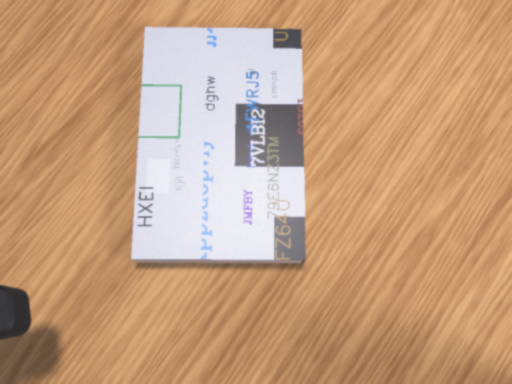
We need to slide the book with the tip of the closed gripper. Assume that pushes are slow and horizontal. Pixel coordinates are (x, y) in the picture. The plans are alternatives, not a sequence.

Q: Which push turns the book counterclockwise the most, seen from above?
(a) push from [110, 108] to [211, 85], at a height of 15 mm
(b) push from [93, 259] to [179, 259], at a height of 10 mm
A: (b)
